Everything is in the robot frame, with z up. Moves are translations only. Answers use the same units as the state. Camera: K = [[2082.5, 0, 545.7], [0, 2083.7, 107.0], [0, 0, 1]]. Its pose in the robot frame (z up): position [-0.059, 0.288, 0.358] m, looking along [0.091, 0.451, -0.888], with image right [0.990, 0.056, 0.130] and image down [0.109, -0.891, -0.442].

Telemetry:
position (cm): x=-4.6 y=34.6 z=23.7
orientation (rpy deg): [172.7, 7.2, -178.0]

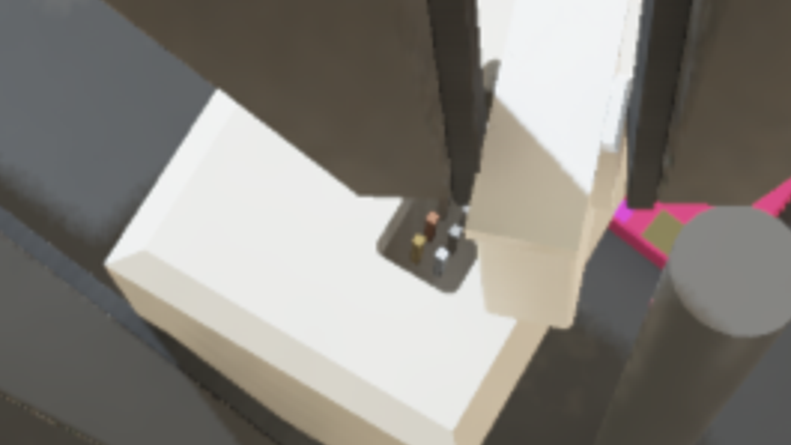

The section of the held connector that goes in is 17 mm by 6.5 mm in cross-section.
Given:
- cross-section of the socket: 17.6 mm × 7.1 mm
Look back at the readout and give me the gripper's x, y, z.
x=-4.6 y=34.6 z=23.7
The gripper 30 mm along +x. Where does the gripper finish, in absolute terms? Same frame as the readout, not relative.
x=-1.6 y=34.6 z=23.7
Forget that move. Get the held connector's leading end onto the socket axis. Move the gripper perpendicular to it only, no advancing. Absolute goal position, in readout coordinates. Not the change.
x=-5.2 y=34.9 z=23.7
